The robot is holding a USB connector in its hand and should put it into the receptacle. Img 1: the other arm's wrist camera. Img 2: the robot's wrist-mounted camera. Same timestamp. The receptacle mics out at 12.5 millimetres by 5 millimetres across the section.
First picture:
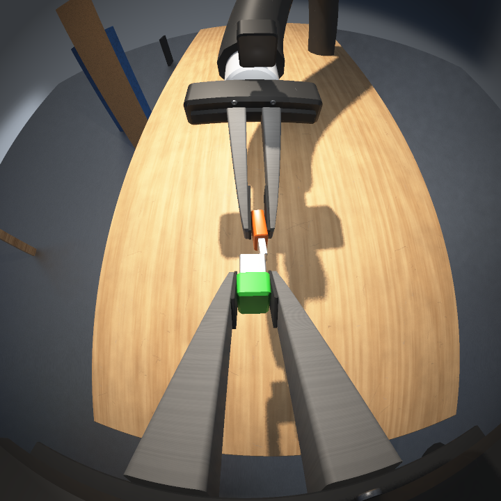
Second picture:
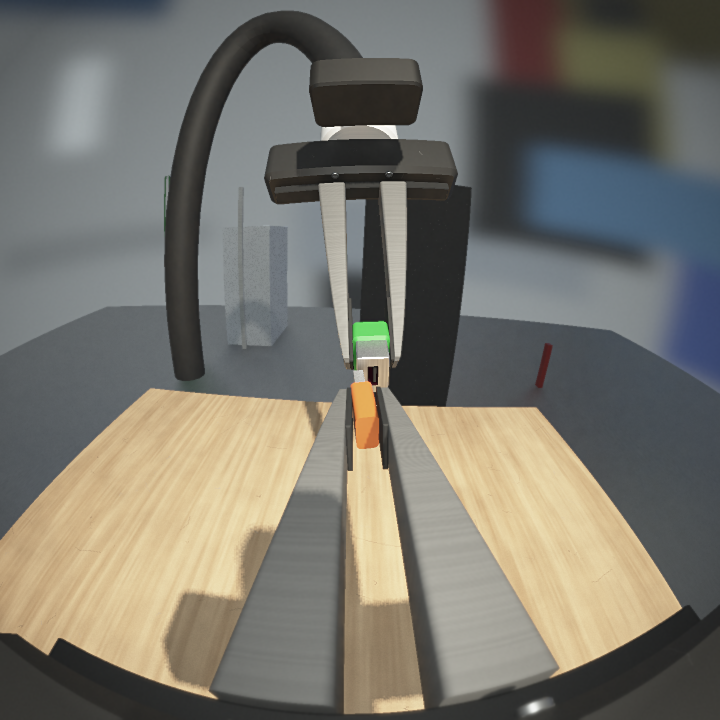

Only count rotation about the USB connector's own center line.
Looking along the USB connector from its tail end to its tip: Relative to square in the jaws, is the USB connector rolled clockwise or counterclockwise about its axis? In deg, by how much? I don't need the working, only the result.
0 degrees
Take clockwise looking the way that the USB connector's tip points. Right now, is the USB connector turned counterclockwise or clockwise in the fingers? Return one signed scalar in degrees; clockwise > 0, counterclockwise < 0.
0
